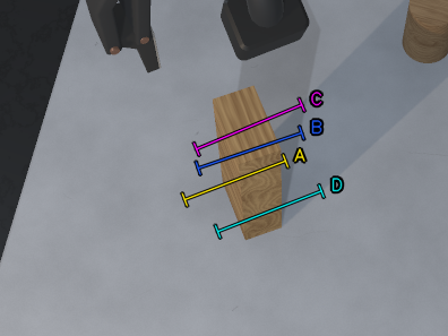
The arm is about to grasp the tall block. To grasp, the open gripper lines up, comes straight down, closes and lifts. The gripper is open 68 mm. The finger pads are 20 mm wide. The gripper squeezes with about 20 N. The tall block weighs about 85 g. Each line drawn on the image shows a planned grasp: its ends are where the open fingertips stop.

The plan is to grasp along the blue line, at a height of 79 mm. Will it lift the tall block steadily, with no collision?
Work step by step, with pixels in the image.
Open fingertips: (198, 168) and (301, 132)
Way in: clear.
The fingers overlap it by 39 mm from their tips.
Width at the pads: 26 mm
Once gripped, the pads press on it head-on.
Weight: about 85 g
Center of mass: (249, 167), 2 mm horizontally from the middle of where it's gripped
The pads can hold that.
Answer: Yes
